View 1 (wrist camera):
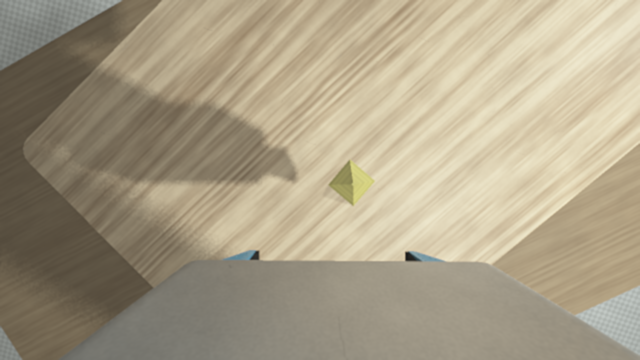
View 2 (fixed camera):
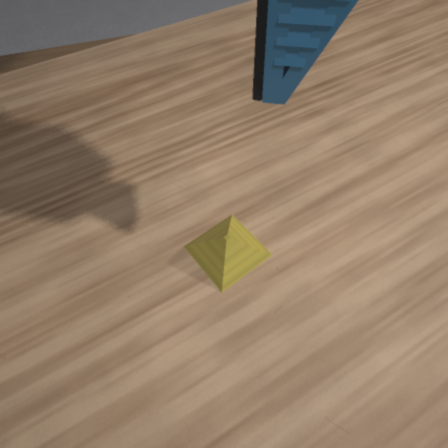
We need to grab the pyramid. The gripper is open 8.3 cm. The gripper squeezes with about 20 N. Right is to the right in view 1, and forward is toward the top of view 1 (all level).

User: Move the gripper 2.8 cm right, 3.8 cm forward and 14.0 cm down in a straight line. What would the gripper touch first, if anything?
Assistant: The table
